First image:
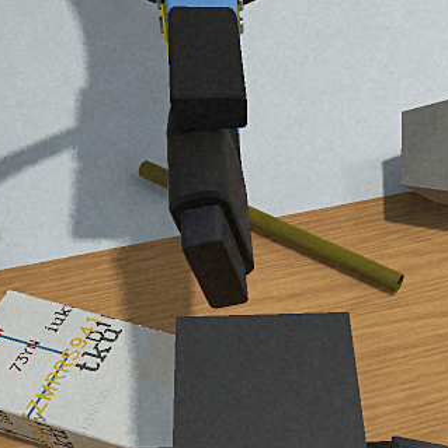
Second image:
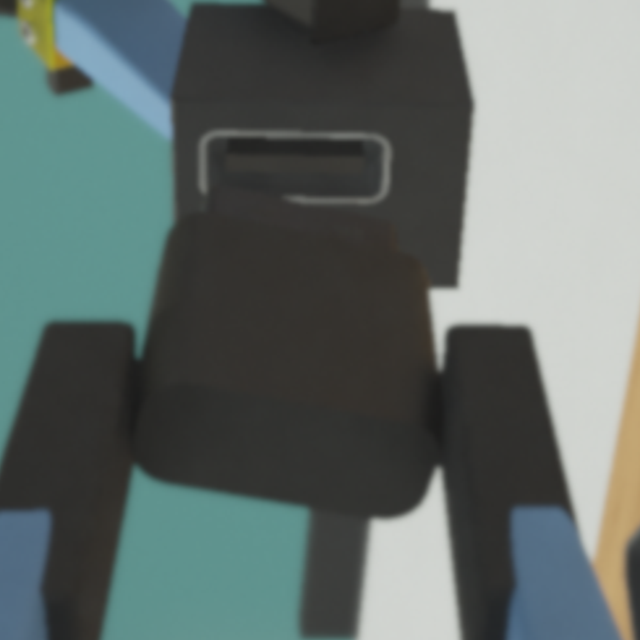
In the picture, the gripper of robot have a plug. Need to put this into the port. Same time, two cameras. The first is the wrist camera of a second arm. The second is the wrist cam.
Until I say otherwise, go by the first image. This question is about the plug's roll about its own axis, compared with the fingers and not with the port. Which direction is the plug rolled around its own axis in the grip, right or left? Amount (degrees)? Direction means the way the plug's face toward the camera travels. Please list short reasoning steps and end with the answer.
Across its leading end, its midline runs from (196, 280) to (237, 273)
Square in the fingers, that would run from (195, 278) to (238, 275)
So it's rolled about 13° left
Answer: Left, 13 degrees
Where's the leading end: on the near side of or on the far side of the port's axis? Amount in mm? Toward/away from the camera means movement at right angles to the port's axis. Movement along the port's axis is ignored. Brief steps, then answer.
The first image: leading end at (217, 277), port at (236, 360)
The second image: leading end at (296, 232), port at (295, 167)
Let g be the gap along the axis, d the offset away from the first image's camera, and s the offset to the right in the first image
s ≈ -3.3 mm
In the first image it looks 16.3 mm out along the axis: 0.86 g - 0.5 d - 0.01 s = 16.3
In the second image it looks 0.4 mm across the axis (right is positive): 1.0 d + 0.03 s = 0.4
Solving: g = 19.2 mm, d = 0.5 mm
Answer: Far side, 0.5 mm
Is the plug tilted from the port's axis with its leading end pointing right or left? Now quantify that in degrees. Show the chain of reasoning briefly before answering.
Leading end at (217, 277)
30 mm back along its center line: (209, 165)
If it were straight, that would be at (215, 165)
The difference has a component of 6.2 px left
At about 4.75 px/mm, that's 6.2 / 4.75 = 1.3 mm
Its tail end leans asin(1.3 / 30) = 2° that way, so its leading end points right
Answer: Right, 2 degrees
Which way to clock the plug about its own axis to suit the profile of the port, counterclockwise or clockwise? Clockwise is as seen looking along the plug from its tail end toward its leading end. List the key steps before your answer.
Across its leading end, its midline runs from (196, 280) to (237, 273)
Matched to the port, that would run from (195, 278) to (238, 275)
So it's rolled about 13° clockwise
Answer: Counterclockwise
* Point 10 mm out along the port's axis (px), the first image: (235, 314)
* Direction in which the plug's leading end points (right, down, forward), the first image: [0.16, 0.83, -0.53]
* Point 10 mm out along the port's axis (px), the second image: (293, 211)
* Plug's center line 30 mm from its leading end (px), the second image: (289, 406)
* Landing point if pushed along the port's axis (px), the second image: (299, 144)
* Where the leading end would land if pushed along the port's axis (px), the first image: (218, 362)
